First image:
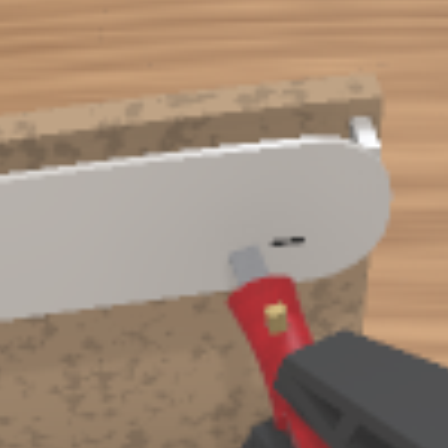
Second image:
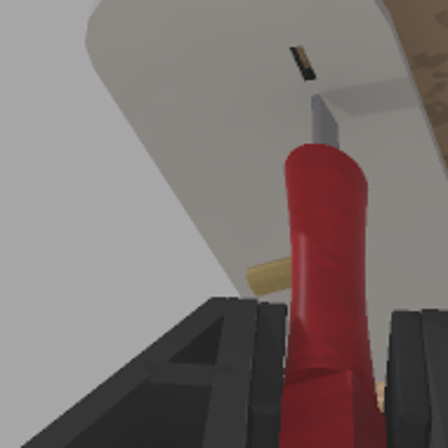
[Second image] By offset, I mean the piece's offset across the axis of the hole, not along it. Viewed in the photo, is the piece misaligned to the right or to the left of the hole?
Right
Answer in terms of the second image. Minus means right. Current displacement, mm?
-2.3 mm
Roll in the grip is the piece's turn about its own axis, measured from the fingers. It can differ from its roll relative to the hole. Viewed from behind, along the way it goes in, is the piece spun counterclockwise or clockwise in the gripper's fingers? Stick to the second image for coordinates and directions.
counterclockwise
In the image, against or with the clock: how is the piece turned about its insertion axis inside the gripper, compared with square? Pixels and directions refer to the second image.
against the clock
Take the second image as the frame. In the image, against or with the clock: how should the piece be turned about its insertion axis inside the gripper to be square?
with the clock
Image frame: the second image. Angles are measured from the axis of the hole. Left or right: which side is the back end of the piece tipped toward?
Right
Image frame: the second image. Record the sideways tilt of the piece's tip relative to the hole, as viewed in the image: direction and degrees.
Left, 2°
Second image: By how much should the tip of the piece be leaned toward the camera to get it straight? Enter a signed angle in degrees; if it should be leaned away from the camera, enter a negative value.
9°
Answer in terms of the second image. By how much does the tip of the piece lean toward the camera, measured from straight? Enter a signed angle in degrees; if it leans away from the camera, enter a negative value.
-9°
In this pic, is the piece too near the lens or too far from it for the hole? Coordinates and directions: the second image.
Too far
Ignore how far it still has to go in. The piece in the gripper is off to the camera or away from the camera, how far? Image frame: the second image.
Away from the camera, 7.0 mm.
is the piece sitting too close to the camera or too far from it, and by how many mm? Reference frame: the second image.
too far from the camera, 7.0 mm
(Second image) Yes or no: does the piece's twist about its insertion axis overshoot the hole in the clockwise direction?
No
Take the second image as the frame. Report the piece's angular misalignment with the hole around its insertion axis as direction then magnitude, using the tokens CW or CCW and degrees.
CCW 8
